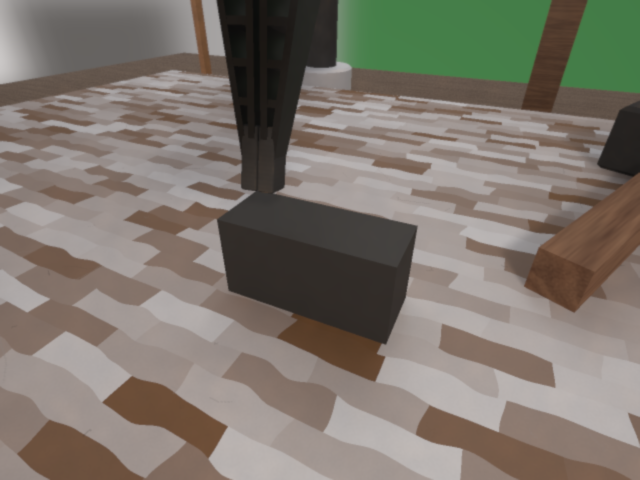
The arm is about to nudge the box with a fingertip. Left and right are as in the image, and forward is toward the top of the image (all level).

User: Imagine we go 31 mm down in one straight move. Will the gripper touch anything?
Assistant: Yes
